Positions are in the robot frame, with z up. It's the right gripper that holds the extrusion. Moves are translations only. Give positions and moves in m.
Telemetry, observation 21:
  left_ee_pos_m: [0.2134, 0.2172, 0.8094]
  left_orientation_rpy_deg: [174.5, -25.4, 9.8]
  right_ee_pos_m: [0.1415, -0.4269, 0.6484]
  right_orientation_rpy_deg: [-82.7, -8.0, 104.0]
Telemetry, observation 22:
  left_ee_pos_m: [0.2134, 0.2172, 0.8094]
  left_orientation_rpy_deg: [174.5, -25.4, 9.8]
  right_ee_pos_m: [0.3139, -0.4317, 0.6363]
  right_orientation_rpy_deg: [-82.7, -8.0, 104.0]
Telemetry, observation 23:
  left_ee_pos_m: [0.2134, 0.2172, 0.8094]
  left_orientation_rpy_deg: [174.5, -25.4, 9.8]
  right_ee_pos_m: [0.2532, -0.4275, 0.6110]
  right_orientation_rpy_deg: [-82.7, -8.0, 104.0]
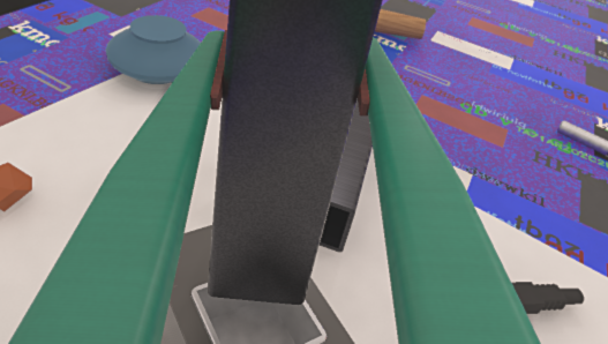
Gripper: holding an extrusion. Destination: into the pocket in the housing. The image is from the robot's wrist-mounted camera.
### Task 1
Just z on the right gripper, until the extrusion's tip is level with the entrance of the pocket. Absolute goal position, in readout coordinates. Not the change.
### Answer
[0.2532, -0.4275, 0.5946]
